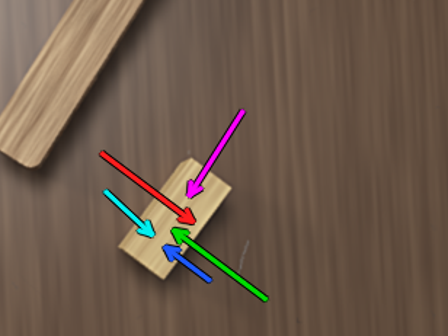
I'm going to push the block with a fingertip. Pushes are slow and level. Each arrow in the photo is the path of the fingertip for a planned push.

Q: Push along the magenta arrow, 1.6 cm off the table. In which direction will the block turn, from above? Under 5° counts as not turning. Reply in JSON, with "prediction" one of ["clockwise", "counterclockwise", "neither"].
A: {"prediction": "neither"}
